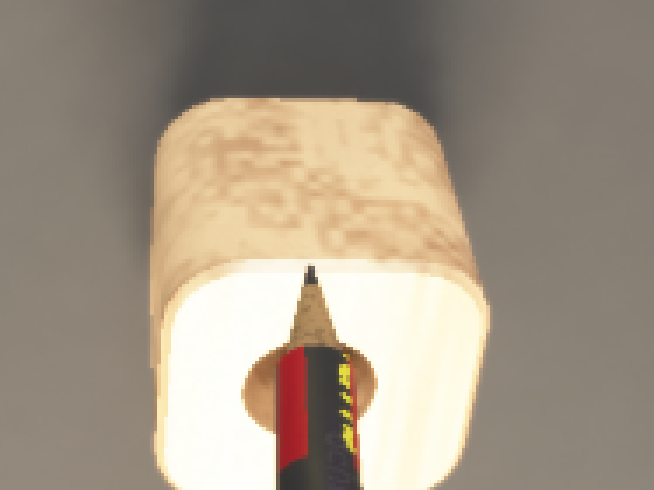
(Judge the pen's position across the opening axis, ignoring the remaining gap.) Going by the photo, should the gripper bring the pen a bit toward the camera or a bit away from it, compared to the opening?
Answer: A bit away from the camera, 15.7 mm.

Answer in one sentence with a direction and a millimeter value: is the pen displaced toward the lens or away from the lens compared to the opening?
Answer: It is displaced 15.7 mm toward the lens.

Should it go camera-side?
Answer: No.

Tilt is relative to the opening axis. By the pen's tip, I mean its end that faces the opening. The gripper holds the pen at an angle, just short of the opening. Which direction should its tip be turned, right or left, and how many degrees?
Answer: Left, 4 degrees

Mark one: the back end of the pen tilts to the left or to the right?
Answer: left

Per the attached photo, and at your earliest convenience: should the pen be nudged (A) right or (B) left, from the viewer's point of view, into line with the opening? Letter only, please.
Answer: B
